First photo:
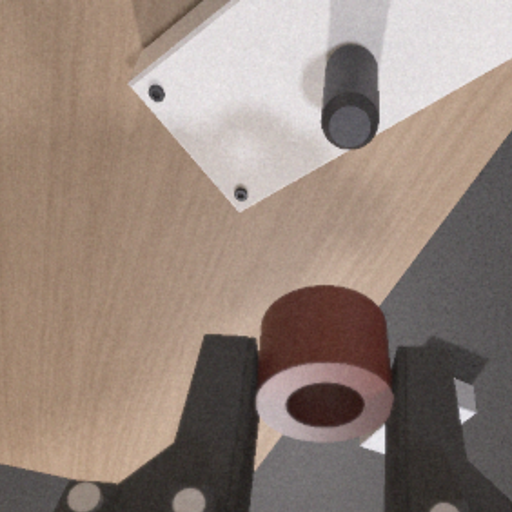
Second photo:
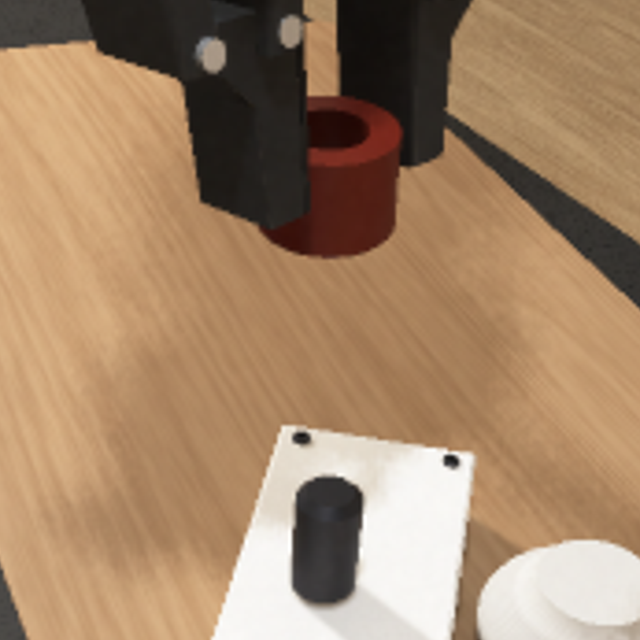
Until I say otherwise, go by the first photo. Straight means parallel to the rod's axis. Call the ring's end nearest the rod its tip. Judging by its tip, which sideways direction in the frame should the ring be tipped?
Right
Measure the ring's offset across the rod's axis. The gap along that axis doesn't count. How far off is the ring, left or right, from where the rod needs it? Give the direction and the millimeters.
3 mm left
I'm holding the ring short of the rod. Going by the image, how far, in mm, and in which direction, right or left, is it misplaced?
3 mm, left
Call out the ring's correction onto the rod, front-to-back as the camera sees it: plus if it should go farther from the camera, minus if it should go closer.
-9 mm
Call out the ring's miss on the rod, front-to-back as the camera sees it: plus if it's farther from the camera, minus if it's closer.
+9 mm
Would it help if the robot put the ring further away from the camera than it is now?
No
